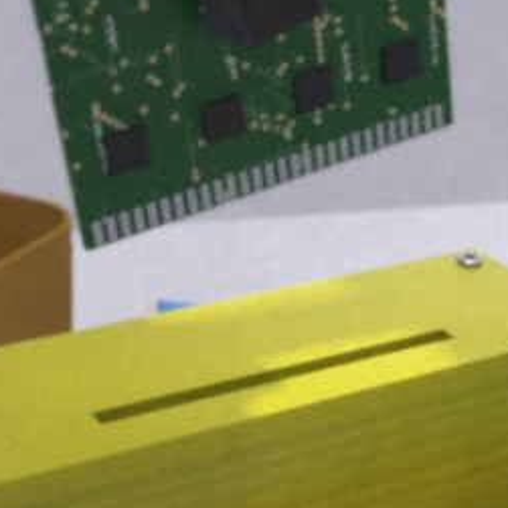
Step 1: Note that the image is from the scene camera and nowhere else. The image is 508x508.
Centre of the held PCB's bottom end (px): (276, 183)
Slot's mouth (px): (284, 373)
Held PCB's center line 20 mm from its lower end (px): (259, 52)
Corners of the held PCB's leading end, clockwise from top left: (89, 245), (442, 122), (448, 126), (93, 250)
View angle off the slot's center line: 63 deg
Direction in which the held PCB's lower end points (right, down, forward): [0.12, 0.87, 0.48]
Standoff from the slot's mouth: 27.6 mm
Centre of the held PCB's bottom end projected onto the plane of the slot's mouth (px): (268, 359)

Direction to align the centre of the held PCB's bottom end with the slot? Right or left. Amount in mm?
Right, 2.5 mm

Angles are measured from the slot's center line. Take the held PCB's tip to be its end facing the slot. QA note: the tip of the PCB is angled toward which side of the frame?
Right

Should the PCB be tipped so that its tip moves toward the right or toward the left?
Its tip should move toward the left.

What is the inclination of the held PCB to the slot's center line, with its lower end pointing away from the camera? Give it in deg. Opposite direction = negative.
+8

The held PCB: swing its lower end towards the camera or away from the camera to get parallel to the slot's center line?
Towards

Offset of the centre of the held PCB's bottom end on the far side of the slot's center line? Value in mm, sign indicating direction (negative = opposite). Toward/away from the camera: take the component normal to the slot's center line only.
+4.2

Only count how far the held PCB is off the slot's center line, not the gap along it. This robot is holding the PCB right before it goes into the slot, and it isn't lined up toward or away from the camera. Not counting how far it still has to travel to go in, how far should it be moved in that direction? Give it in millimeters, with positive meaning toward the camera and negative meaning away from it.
+4.2 mm

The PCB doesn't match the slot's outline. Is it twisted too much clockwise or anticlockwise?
clockwise
